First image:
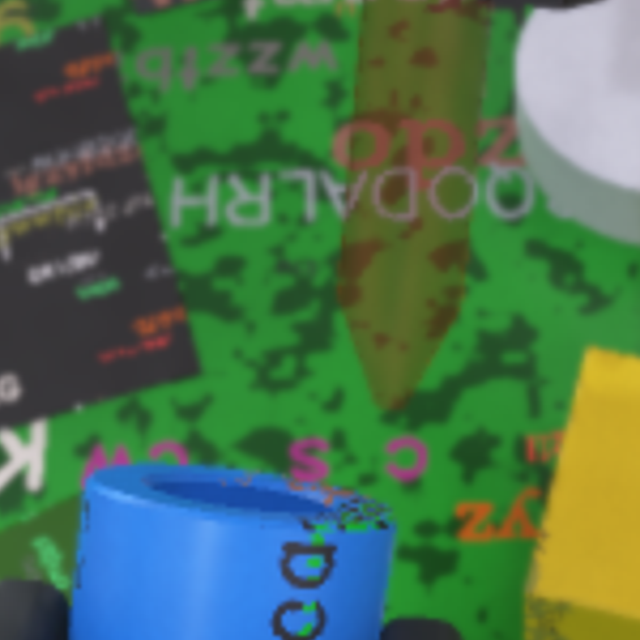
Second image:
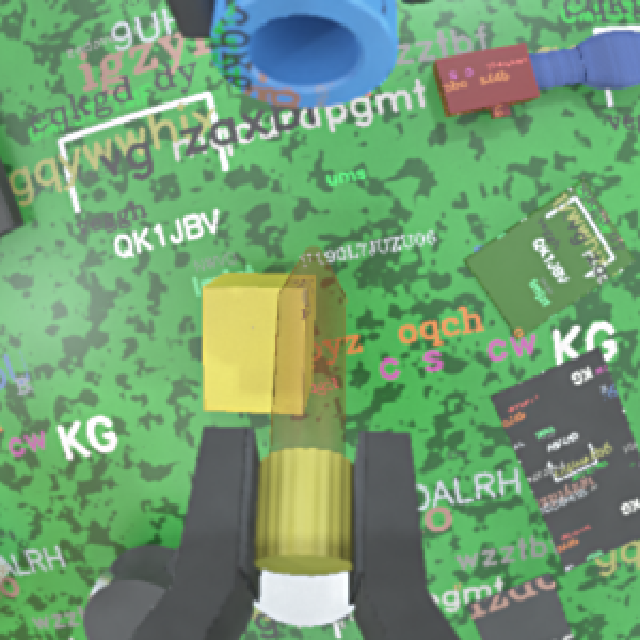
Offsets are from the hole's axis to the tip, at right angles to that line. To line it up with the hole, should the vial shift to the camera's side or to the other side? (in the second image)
the camera's side
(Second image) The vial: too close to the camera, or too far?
Too far
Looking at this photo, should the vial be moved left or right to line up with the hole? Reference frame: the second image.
It should be moved left.
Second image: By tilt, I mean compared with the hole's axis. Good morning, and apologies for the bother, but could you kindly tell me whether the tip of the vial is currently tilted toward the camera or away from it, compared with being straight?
Away
